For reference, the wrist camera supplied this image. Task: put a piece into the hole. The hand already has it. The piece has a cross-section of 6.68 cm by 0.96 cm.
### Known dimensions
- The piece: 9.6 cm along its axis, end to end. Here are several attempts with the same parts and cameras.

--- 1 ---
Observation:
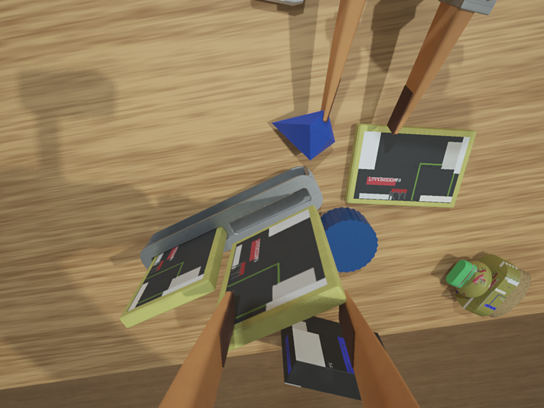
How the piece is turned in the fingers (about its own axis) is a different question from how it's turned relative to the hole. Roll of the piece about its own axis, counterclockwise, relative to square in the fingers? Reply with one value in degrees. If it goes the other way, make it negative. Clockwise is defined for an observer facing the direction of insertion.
26.7
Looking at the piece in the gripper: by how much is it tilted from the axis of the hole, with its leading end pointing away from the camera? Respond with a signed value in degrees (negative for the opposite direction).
1.2
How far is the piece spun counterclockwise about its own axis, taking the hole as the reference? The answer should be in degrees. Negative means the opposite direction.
2.6
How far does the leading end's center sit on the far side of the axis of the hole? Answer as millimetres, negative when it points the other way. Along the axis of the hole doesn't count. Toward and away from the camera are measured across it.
0.9
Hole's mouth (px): x=269, y=211
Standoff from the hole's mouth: 29.6 mm

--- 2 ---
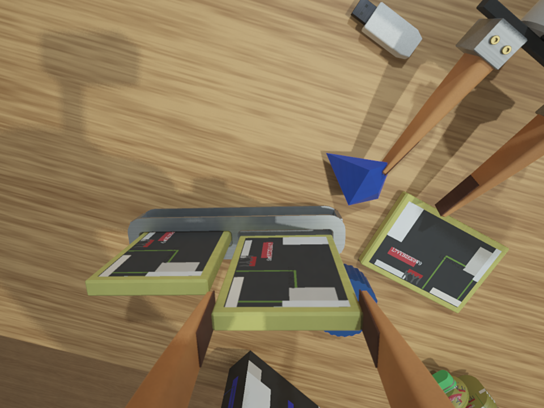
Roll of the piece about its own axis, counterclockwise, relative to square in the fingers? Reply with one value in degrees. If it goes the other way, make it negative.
0.0
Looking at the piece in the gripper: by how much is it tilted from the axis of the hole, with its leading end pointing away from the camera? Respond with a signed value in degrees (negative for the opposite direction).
-0.2
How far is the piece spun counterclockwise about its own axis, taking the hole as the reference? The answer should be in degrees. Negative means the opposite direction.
0.0
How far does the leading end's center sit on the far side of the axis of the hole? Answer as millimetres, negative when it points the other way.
0.8
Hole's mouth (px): x=285, y=238
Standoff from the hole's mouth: 3.6 mm

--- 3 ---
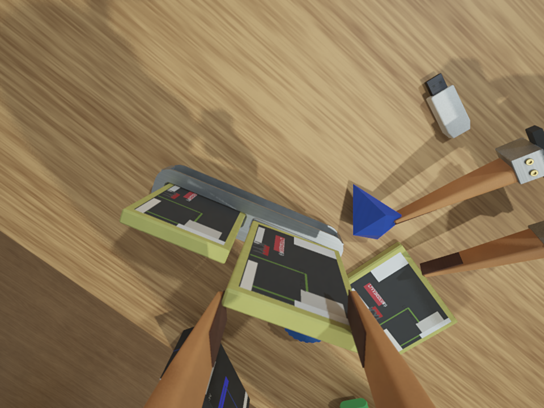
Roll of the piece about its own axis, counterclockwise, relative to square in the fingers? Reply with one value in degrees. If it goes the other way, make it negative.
-21.3
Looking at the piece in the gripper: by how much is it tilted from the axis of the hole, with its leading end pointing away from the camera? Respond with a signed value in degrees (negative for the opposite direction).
-0.1
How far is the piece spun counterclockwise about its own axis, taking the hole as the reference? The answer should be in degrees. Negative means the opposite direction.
2.8
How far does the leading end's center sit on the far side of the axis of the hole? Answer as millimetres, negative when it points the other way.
-9.6
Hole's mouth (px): x=290, y=240
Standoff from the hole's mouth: 26.3 mm
